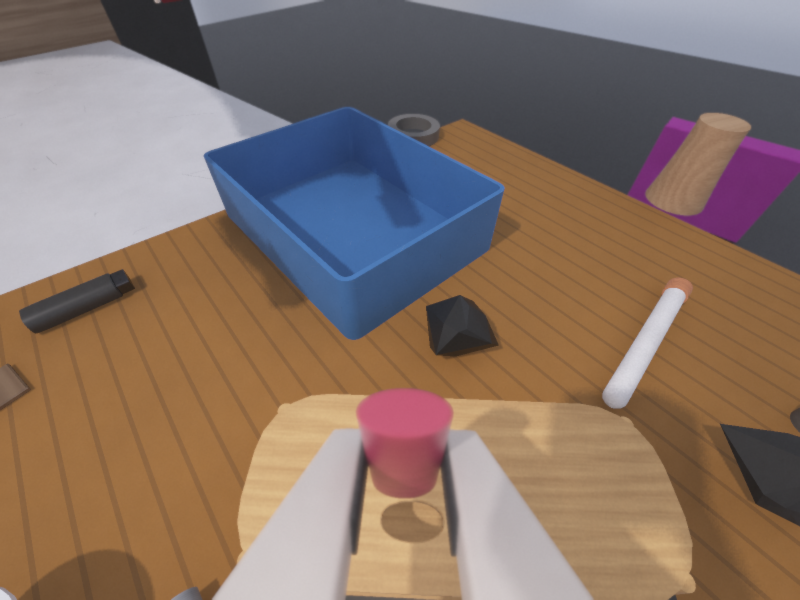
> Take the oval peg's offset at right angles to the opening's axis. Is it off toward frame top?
Yes

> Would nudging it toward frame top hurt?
Yes

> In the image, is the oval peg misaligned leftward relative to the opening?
Yes

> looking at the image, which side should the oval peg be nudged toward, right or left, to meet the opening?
right
